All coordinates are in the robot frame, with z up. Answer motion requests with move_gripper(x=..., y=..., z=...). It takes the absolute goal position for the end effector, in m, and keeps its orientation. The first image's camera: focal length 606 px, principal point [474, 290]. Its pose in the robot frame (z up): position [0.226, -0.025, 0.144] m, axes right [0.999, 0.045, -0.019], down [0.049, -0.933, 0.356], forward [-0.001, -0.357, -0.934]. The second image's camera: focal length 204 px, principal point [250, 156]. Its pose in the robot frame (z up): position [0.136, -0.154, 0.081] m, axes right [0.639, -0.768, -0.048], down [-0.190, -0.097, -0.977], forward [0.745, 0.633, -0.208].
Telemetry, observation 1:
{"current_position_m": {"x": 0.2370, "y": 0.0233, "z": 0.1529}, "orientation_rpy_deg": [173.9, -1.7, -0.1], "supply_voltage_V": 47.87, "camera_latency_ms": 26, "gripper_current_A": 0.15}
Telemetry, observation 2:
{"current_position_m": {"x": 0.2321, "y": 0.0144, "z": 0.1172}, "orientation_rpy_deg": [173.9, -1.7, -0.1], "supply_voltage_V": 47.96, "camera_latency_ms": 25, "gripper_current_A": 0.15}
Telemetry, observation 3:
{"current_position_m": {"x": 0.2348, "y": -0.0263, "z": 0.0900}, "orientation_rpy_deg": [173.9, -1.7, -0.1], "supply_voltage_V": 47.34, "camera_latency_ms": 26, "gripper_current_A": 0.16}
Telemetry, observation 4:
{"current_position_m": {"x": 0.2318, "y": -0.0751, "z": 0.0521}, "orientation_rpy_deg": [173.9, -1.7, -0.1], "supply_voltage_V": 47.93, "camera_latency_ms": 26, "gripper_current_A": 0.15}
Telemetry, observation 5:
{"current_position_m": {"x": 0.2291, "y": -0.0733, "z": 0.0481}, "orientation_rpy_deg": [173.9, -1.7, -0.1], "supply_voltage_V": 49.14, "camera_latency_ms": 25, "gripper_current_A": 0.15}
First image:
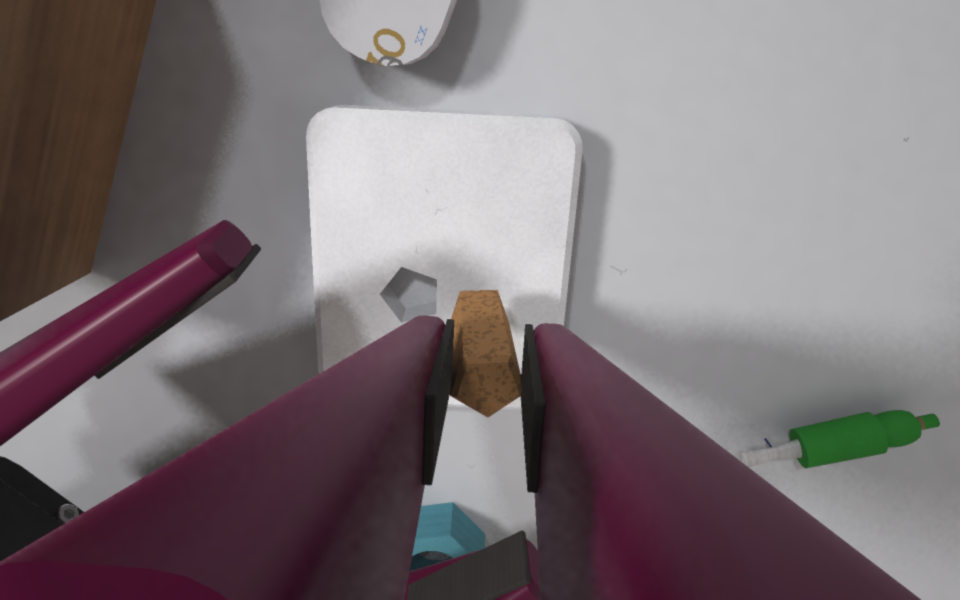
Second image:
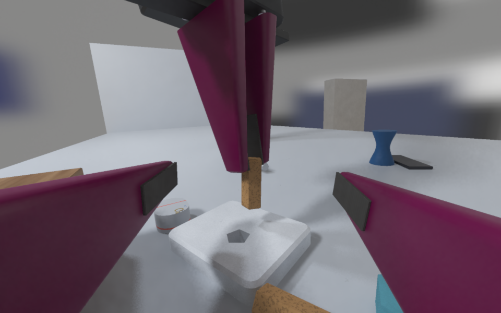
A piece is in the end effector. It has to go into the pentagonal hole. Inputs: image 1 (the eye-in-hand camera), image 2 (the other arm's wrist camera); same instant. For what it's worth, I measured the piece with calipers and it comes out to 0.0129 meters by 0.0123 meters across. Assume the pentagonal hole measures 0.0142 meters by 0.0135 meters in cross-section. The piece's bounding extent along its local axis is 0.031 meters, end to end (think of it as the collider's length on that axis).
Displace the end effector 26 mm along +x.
move_gripper(x=0.2551, y=-0.0733, z=0.0481)
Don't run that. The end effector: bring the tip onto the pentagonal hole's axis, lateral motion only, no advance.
move_gripper(x=0.2130, y=-0.0751, z=0.0481)
